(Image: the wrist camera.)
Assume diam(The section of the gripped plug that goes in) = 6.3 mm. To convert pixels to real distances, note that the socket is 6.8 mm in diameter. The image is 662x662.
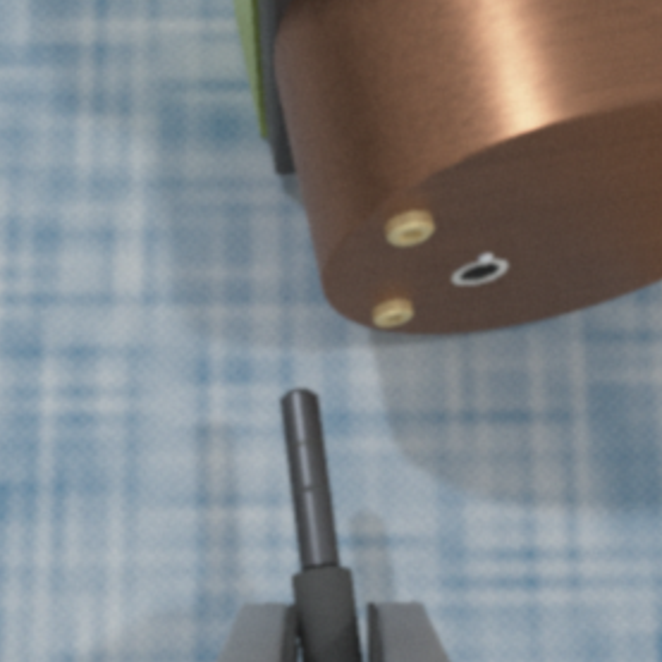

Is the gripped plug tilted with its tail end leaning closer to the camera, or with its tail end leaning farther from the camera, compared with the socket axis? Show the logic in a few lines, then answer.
If it were straight, the gripped plug would be seen about 73° from end-on
It's seen about 69° from end-on
Its tail end leans 73 - 69 = 4° closer to the camera, so its tip points farther from the camera
Answer: Closer
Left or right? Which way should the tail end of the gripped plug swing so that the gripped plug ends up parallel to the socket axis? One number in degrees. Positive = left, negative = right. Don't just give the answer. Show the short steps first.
Tip at (298, 393)
30 mm back along its center line: (321, 573)
If it were straight, that would be at (336, 573)
The difference has a component of 13.3 px left
At about 6.37 px/mm, that's 13.3 / 6.37 = 2.1 mm
Its tail end leans asin(2.1 / 30) = 4° that way, so its tip points right
Answer: -4
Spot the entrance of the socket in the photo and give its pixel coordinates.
(479, 272)
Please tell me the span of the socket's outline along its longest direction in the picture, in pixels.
42 px
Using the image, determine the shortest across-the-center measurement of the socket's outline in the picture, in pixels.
15 px
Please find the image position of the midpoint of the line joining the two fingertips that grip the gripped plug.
(332, 651)
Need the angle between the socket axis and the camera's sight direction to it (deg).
69°
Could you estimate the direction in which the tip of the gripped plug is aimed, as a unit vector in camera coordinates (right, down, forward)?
[-0.12, -0.96, 0.24]
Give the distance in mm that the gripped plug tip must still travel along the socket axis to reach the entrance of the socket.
13.6 mm
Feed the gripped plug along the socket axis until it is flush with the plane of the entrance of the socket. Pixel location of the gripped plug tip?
(282, 315)
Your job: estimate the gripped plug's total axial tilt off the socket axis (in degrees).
6°
